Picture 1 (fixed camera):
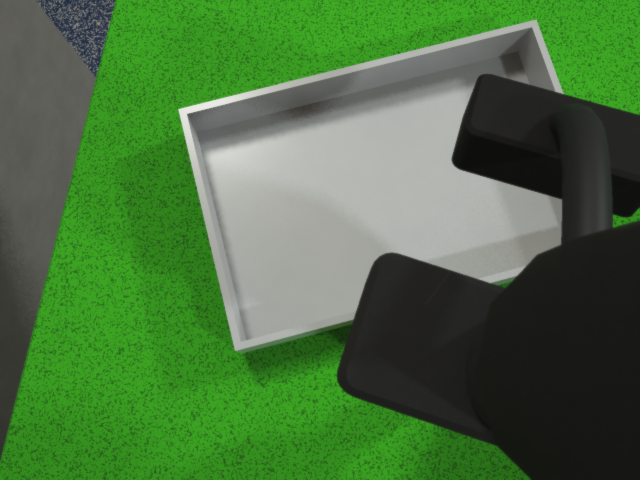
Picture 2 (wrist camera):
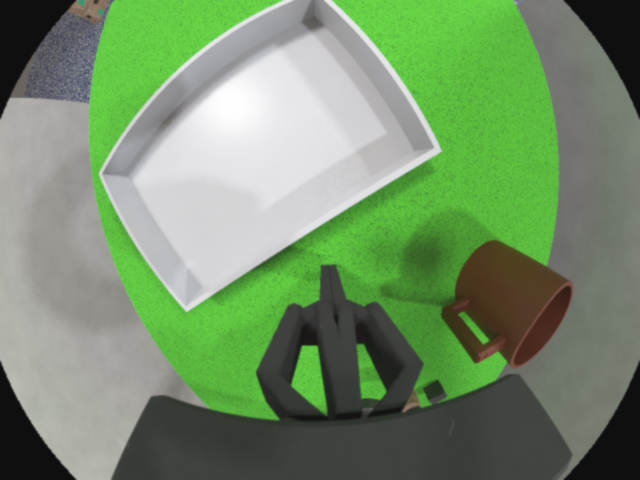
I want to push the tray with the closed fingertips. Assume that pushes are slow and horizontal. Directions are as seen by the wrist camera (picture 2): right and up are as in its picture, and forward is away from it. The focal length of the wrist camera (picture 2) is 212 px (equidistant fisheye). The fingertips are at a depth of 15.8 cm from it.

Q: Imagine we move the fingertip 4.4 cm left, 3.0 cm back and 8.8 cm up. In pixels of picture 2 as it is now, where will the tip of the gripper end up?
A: (262, 149)

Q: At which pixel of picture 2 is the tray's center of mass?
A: (237, 147)

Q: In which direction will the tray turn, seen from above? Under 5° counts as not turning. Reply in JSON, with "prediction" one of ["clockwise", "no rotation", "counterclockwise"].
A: {"prediction": "counterclockwise"}

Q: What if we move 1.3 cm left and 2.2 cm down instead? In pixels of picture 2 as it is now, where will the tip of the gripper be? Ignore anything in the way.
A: (310, 305)

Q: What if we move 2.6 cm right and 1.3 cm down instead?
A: (361, 294)
